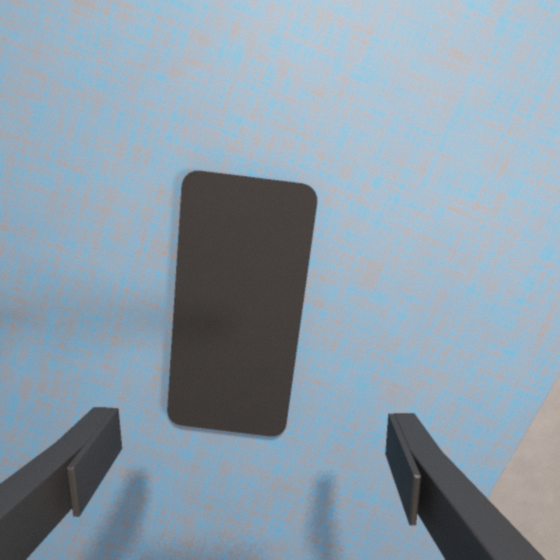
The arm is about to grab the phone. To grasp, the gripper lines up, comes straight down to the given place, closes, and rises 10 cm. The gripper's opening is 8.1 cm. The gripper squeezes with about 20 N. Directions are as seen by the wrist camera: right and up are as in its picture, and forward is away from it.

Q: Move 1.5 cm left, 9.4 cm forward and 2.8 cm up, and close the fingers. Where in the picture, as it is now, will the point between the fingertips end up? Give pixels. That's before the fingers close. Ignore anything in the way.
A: [236, 313]

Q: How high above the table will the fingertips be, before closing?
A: 0.4 cm

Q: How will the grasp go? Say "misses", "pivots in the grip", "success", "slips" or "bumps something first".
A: success
